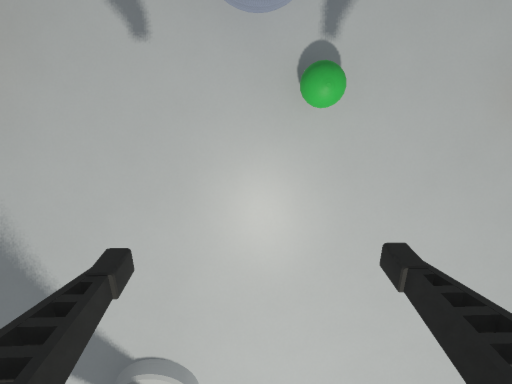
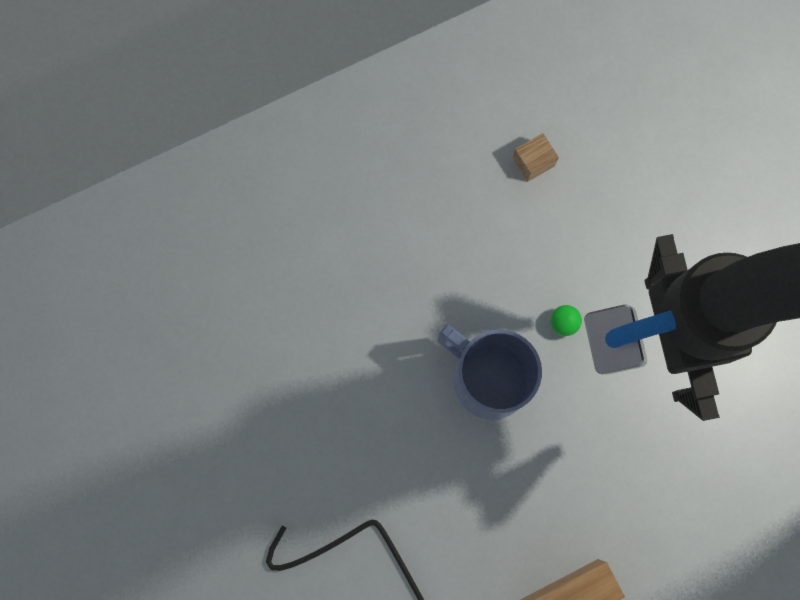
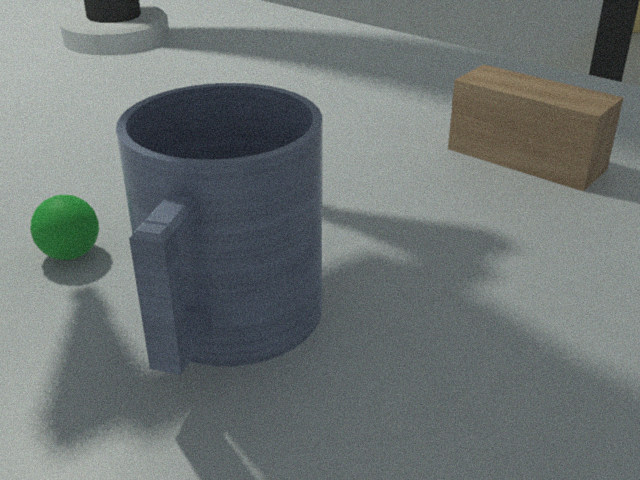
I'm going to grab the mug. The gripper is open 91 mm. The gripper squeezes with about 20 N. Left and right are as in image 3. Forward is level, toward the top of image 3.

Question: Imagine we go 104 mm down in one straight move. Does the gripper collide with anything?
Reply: No
